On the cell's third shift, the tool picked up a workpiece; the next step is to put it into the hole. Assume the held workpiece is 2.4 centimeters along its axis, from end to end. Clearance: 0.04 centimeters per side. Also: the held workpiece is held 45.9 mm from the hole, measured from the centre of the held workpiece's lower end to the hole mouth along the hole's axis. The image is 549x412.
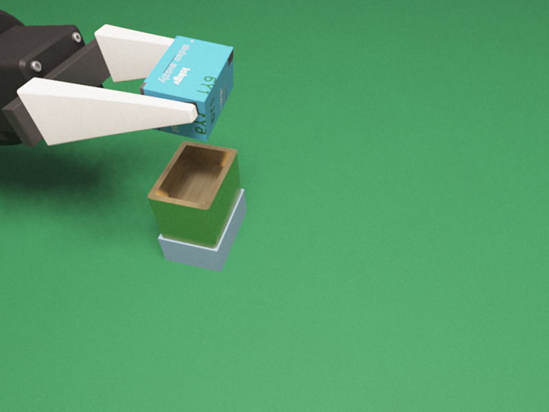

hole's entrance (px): [194, 172]
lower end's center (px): [193, 106]
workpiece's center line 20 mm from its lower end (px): [190, 73]
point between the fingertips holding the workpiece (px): [214, 82]
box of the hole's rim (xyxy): [154, 144, 231, 204]
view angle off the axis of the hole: 47.9 degrees
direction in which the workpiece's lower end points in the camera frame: [-0.09, 0.60, 0.79]
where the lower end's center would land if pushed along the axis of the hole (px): [205, 171]
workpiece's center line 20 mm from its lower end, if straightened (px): [186, 71]

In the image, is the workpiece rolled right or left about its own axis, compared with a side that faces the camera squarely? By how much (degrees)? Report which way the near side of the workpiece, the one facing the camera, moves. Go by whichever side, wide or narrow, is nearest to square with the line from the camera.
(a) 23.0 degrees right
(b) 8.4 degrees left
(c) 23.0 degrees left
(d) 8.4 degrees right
c

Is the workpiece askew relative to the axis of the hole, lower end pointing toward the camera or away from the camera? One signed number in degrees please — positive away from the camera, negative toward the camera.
6.0

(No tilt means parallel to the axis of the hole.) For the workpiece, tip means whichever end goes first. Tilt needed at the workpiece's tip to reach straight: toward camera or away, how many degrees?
Toward, 6.0°

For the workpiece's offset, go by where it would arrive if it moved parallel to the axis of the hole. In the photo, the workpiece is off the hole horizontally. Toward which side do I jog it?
The left side
